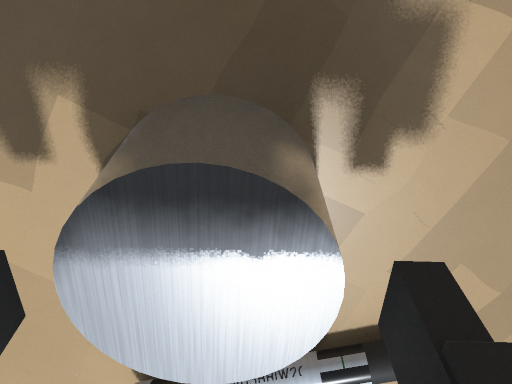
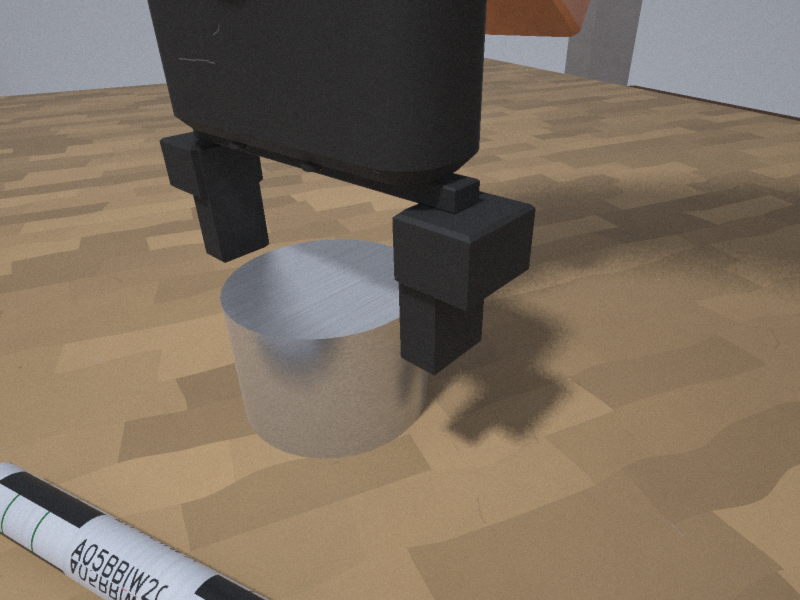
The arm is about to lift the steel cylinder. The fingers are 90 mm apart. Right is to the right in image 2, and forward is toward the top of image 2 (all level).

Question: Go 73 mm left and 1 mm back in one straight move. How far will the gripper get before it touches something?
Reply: About 16 mm
